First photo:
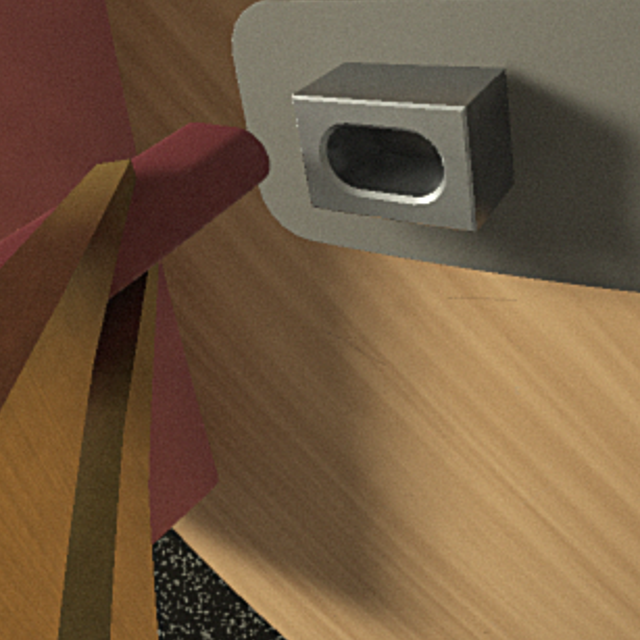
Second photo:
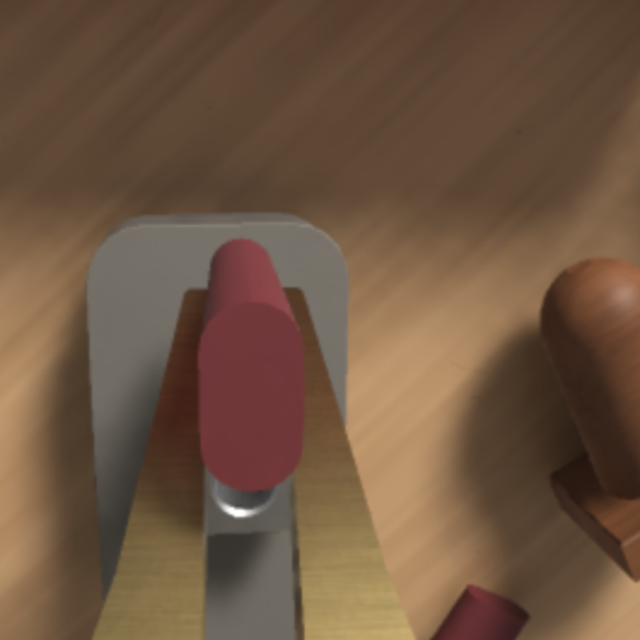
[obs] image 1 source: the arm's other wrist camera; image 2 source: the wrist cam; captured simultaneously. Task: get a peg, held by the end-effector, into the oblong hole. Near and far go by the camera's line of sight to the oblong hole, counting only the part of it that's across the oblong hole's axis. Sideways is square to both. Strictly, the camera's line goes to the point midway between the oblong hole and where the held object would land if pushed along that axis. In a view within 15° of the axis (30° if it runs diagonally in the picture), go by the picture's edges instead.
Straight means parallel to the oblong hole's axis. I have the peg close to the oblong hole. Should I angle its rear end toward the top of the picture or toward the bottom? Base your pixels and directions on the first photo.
Top

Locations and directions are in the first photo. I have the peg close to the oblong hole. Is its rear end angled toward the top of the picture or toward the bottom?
Bottom

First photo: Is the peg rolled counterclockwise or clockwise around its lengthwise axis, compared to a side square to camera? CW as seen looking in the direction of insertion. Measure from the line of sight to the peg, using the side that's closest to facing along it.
Clockwise

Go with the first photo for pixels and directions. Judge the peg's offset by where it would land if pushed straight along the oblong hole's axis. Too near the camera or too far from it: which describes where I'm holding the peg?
Too far from it.

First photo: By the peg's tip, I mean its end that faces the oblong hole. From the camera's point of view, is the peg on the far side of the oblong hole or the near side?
The far side
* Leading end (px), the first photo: (223, 152)
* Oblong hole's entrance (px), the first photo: (380, 163)
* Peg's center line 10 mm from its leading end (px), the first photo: (178, 184)
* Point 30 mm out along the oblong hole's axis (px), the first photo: (233, 286)
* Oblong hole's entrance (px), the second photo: (245, 460)
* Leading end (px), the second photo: (241, 297)
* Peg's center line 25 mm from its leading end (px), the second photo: (245, 334)
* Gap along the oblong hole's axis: 1.6 mm
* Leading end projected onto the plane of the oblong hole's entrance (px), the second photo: (240, 295)
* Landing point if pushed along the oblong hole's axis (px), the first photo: (230, 147)

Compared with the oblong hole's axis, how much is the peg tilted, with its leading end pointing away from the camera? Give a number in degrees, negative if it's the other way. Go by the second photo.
1.3
